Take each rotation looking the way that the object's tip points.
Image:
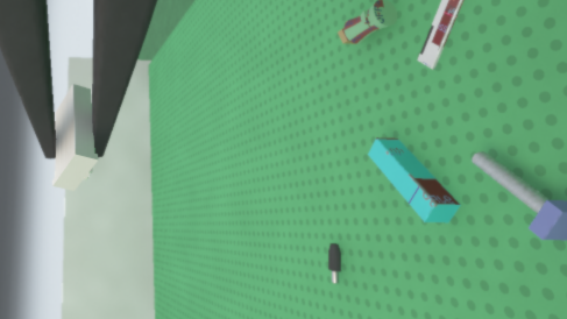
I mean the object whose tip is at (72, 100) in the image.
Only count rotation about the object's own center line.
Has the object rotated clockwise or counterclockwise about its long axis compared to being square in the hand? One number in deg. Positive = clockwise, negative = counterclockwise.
25
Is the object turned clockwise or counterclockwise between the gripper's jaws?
Clockwise
